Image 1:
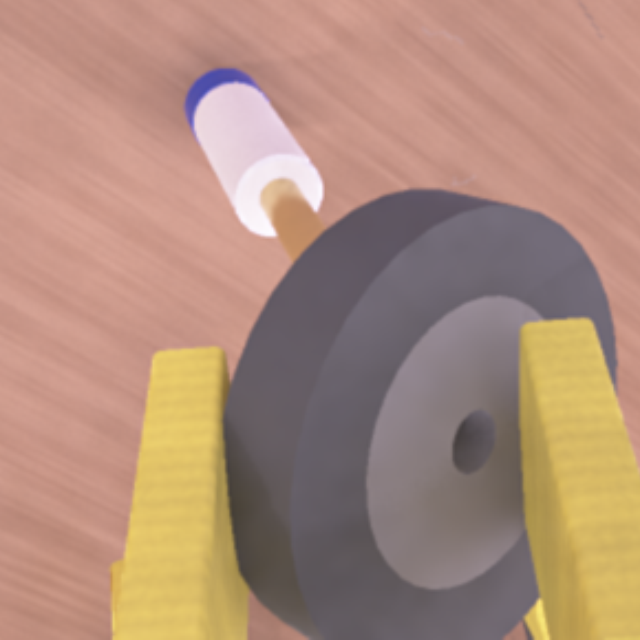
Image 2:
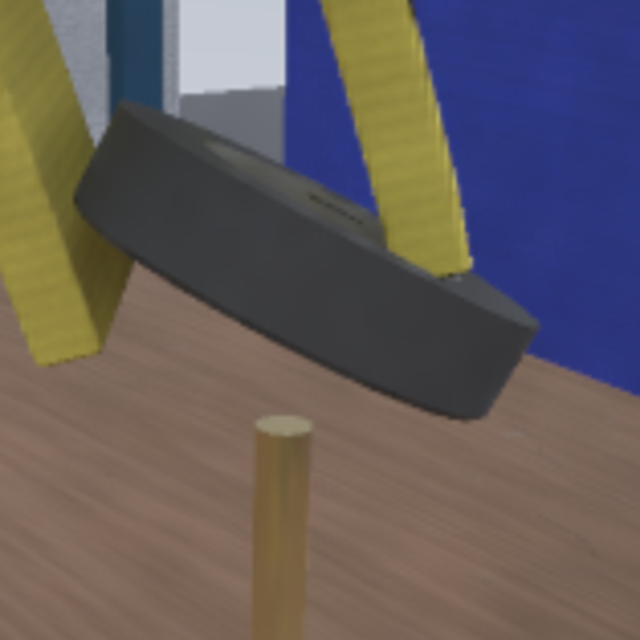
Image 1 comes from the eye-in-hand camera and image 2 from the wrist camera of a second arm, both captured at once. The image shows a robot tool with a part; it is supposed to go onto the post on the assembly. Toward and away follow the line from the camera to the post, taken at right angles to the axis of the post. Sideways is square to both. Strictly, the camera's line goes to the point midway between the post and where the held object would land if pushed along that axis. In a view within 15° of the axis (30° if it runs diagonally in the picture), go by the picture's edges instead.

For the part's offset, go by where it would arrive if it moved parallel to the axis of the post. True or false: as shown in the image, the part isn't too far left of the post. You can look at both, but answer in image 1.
False
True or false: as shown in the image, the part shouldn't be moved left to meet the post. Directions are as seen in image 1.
True
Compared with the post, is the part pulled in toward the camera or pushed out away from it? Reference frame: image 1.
Pushed out
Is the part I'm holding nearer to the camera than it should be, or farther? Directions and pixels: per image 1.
It's farther than it should be.
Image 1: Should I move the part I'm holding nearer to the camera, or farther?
I should move it nearer.
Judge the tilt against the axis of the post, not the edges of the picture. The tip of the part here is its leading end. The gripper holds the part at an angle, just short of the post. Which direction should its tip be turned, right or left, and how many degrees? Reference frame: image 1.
Right, 27 degrees
